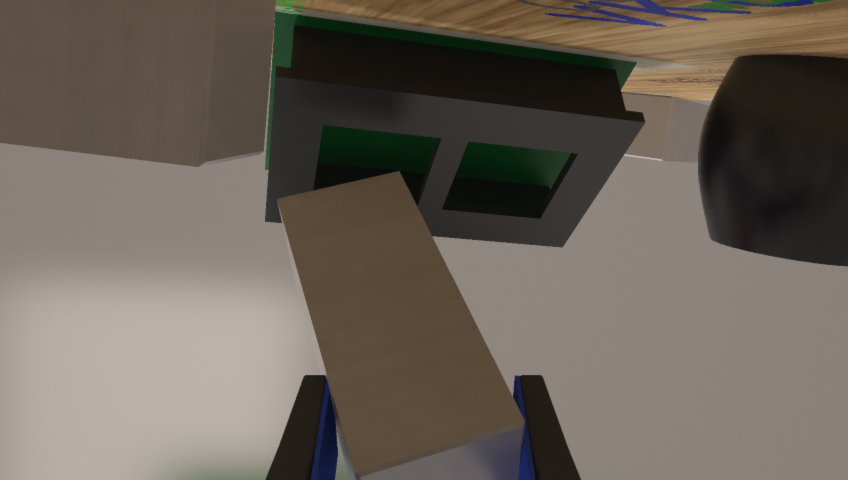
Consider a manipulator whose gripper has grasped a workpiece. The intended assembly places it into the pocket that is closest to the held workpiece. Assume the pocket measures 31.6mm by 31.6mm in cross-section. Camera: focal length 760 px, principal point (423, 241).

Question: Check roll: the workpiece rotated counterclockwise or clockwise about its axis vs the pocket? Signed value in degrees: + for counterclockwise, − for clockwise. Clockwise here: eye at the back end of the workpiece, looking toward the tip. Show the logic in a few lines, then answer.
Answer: Across its tip, its midline runs from (289, 243) to (399, 217)
Matched to the pocket, that would run from (288, 234) to (399, 226)
So it's rolled about 12° counterclockwise
Answer: +12
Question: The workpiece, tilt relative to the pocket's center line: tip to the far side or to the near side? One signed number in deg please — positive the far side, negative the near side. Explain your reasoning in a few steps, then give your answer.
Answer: If it were straight, the workpiece would be seen about 56° from end-on
It's seen about 41° from end-on
Its back end leans 56 - 41 = 15° to the near side, so its tip points to the far side
Answer: +15
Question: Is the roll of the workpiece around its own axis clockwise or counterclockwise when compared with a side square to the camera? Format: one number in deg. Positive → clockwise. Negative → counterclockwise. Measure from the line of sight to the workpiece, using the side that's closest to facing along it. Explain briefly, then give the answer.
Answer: Across its tip, its midline runs from (289, 243) to (399, 217)
Square to the camera, that would run from (291, 250) to (398, 210)
So it's rolled about 9° clockwise
Answer: +9
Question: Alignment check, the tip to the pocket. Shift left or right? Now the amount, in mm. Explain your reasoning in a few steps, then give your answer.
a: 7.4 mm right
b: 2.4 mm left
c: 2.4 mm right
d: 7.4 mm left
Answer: Tip at (345, 230), pocket at (373, 169)
Gap along the axis ≈ 25.4 mm
Pushed straight in, it lands at (346, 153)
Its miss has a component of 26.9 px left
Scale that way ≈ 3.64 px/mm
Offset = 26.9 / 3.64 = 7.4 mm
Answer: a
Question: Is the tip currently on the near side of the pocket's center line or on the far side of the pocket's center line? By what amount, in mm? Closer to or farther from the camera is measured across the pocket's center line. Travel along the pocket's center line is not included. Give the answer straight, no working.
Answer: near side, 6.7 mm
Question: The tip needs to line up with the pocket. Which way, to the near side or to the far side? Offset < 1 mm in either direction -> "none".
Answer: far side
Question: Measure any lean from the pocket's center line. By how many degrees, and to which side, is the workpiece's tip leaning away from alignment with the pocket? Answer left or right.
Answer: 14 degrees, left
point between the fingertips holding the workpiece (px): (423, 415)
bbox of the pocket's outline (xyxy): [311, 124, 441, 207]
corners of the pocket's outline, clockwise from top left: (323, 124), (441, 138), (417, 207), (311, 197)
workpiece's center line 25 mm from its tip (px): (370, 297)
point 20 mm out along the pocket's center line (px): (374, 227)
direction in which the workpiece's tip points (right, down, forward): [-0.31, -0.63, 0.71]
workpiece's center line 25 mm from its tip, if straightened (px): (343, 317)
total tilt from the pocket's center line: 21°
